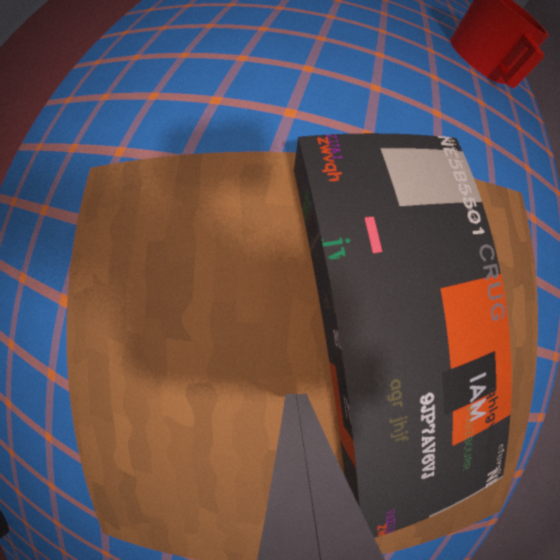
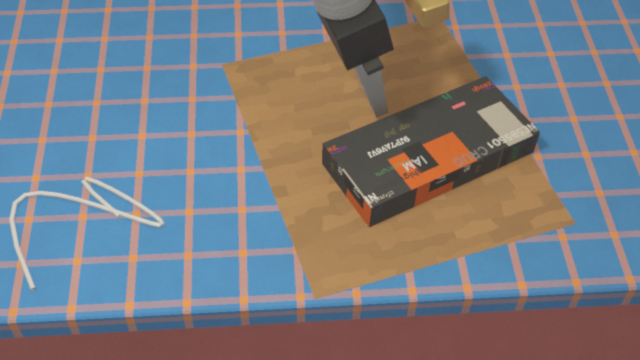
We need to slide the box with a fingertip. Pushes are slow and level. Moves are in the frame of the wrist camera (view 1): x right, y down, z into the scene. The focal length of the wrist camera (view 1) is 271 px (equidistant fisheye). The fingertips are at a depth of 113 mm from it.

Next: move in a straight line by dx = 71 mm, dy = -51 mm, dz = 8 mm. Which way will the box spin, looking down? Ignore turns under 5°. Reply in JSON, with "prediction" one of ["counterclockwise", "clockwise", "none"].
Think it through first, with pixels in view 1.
The push goes from (295, 404) to (434, 289).
In view 1, it goes mostly right.
The center of mass is at (424, 337).
The push's line passes above the center of mass.
Pushing right, above the center of mass, turns it clockwise.
Answer: {"prediction": "clockwise"}

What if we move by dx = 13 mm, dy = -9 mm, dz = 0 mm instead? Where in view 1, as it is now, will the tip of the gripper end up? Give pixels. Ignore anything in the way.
(325, 386)

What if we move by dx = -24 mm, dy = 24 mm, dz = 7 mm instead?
(246, 438)
